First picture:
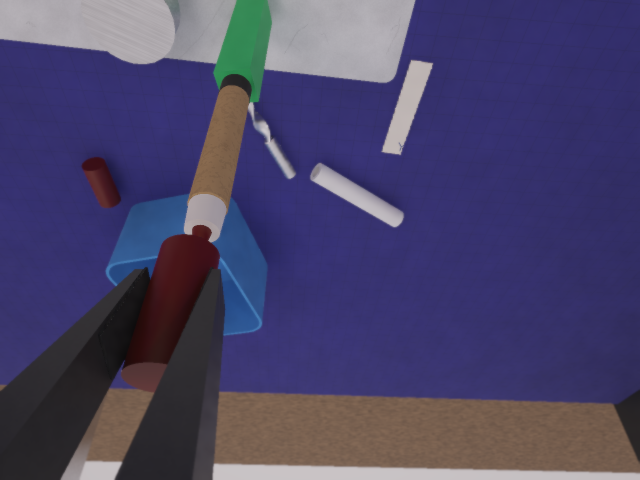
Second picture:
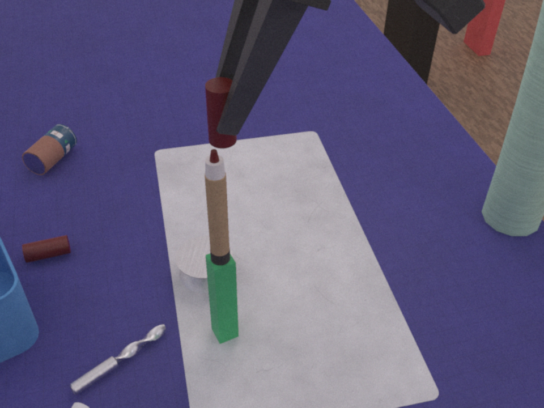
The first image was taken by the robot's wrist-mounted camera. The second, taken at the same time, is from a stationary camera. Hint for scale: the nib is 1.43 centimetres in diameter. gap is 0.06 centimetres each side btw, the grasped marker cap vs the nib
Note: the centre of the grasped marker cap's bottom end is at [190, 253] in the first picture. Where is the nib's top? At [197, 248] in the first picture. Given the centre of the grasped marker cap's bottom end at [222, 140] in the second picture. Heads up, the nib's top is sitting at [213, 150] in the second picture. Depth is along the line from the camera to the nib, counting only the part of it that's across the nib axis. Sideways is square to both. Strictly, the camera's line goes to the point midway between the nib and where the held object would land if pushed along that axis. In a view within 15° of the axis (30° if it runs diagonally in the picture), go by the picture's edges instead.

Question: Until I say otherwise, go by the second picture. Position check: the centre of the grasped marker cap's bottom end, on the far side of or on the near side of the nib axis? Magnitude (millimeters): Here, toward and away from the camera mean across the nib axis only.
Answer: 1.2 mm to the far side
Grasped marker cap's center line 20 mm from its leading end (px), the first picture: [177, 304]
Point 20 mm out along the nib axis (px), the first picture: [186, 295]
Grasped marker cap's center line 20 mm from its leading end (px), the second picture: [221, 116]
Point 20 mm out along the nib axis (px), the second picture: [212, 126]
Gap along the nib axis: 7.6 mm
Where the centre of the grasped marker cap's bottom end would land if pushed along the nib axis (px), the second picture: [223, 149]
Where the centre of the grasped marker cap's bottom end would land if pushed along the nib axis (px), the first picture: [195, 236]

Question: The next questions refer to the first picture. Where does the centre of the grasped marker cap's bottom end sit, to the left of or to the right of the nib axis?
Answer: Left

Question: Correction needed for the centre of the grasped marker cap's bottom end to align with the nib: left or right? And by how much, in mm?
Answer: 1.9 mm right
